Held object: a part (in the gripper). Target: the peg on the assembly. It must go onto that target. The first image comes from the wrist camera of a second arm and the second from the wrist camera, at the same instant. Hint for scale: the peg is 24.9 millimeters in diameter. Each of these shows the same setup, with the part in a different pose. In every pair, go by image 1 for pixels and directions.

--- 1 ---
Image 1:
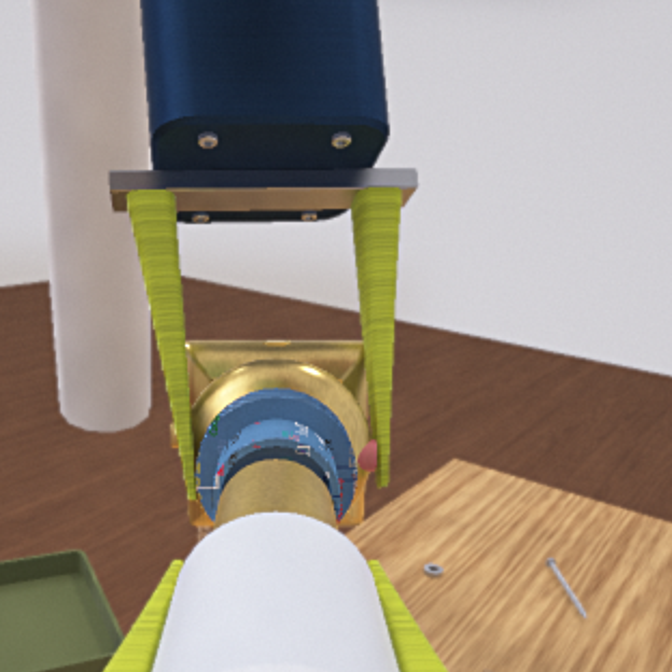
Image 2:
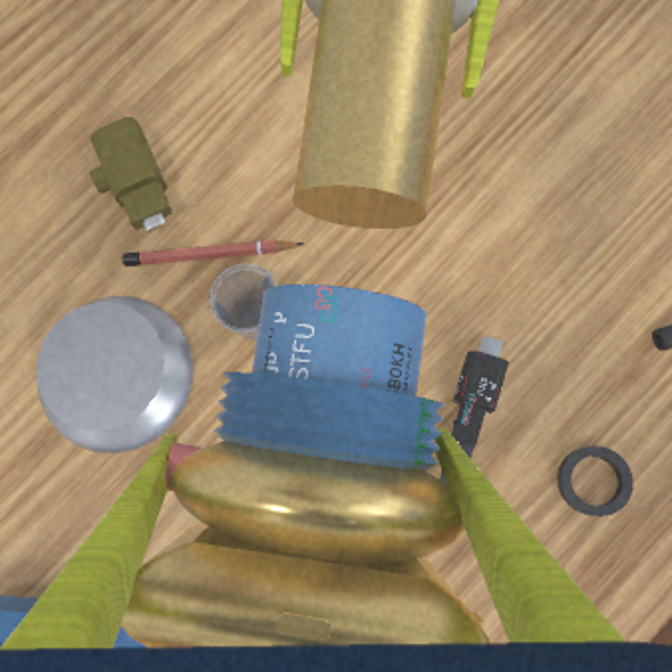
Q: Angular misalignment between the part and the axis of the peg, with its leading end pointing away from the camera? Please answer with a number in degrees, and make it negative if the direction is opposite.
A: 1

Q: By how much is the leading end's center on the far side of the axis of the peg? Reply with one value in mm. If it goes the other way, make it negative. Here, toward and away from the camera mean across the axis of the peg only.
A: 3.0
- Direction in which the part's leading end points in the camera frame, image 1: [0.00, 0.35, -0.94]

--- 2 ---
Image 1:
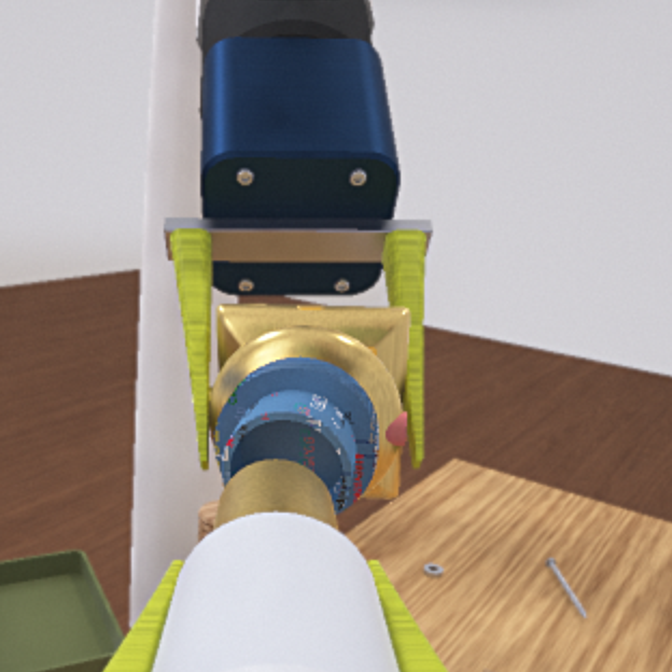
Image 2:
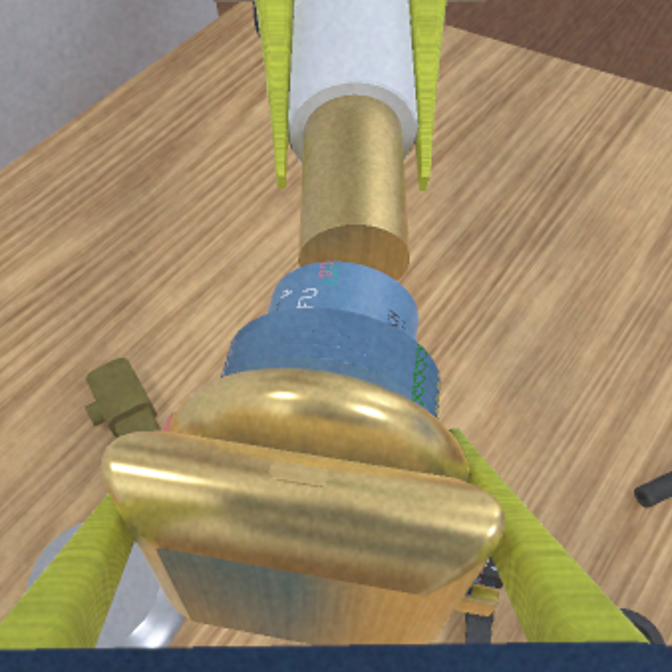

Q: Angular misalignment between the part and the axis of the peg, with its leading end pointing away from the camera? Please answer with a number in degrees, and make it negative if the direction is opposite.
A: 5

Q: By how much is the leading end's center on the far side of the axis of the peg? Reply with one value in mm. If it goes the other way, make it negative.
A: -3.7
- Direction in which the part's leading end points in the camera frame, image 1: [-0.15, 0.41, -0.90]

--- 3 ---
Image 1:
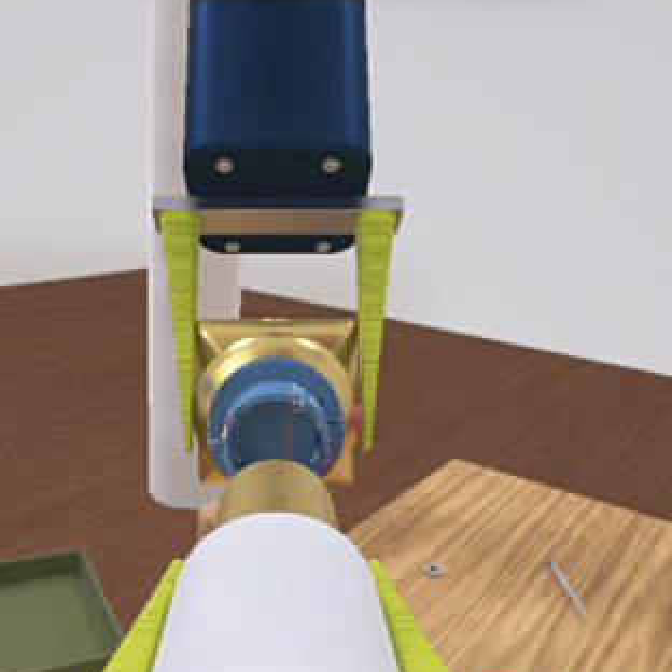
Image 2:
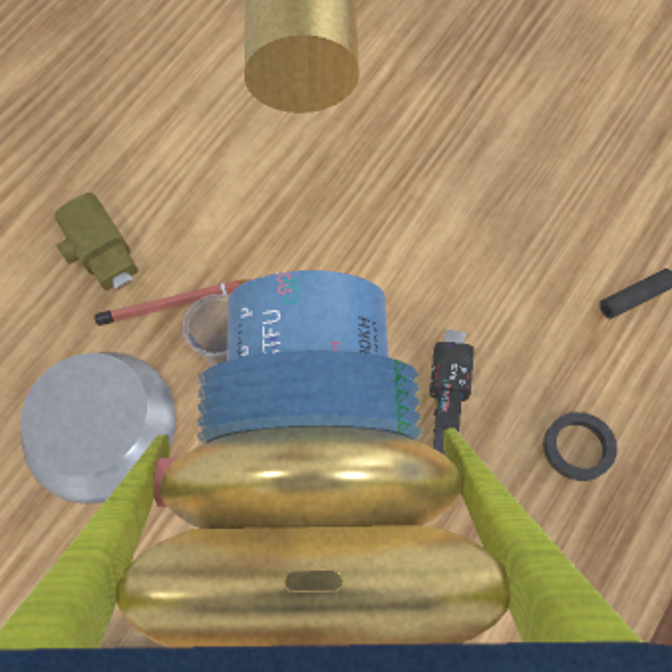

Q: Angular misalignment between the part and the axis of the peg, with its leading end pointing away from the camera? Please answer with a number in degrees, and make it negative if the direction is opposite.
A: 0

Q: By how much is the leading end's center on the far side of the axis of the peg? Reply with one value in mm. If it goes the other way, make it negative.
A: 0.0
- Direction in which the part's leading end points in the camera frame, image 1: [0.00, 0.34, -0.94]
